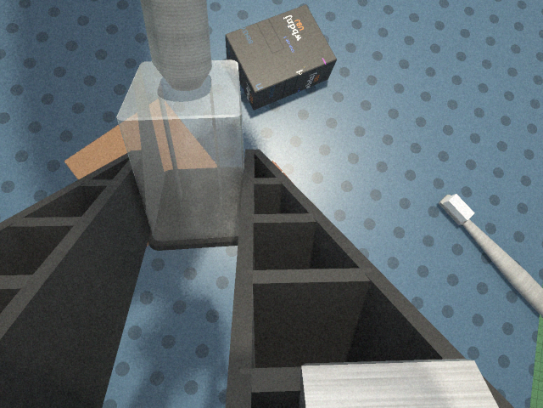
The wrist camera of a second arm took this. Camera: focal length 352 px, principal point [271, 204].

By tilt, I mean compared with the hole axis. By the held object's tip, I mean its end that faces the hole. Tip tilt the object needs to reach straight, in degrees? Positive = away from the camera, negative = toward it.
+2°
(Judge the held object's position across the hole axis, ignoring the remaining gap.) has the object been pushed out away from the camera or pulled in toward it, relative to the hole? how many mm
pulled in toward the camera, 3.8 mm
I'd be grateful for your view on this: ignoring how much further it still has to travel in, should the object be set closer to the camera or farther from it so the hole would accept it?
farther
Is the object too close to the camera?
Yes.
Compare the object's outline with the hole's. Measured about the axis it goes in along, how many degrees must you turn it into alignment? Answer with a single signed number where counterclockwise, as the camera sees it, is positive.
-23 degrees
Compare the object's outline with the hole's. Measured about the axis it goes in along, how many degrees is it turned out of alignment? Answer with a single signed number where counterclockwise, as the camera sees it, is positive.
+23 degrees
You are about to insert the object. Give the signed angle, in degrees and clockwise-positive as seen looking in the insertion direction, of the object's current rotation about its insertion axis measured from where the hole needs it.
-23°
